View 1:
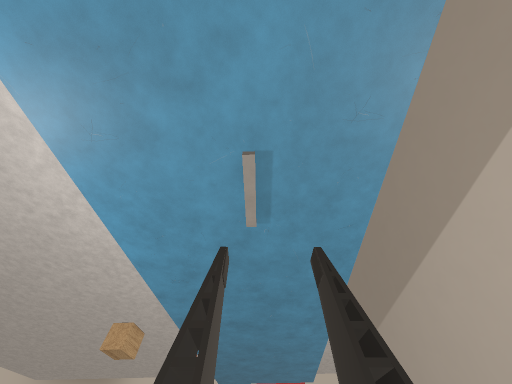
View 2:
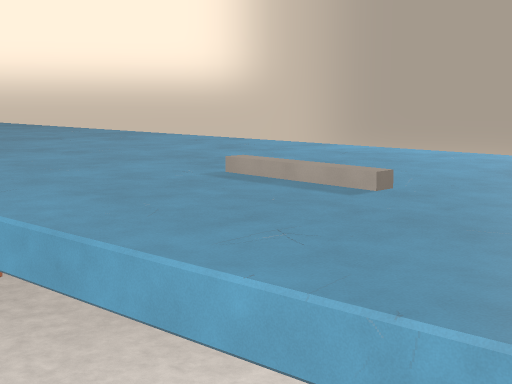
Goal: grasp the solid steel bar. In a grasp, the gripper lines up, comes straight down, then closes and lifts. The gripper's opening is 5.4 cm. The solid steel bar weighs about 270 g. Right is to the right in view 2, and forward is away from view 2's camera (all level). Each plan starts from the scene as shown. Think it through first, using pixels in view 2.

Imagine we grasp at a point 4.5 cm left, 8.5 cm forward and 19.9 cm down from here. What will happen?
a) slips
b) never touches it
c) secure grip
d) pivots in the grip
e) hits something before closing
Open fingertips: [275, 183] and [325, 177]
Their height above the table: -0.2 cm
Way in: a finger hits the table at [281, 182].
Answer: e

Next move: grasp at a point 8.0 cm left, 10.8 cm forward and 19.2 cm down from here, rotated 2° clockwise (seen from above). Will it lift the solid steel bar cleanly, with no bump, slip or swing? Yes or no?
Open fingertips: [227, 170] and [280, 165]
Their height above the table: 0.5 cm
Way in: clear.
The fingers overlap it by 0.8 cm from their tips.
Width at the pads: 1.9 cm
Once gripped, the pads press on it head-on.
Weight: about 270 g
Center of mass: [301, 170], 4.7 cm horizontally from the middle of where it's gripped
The pads can hold that.
Answer: Yes
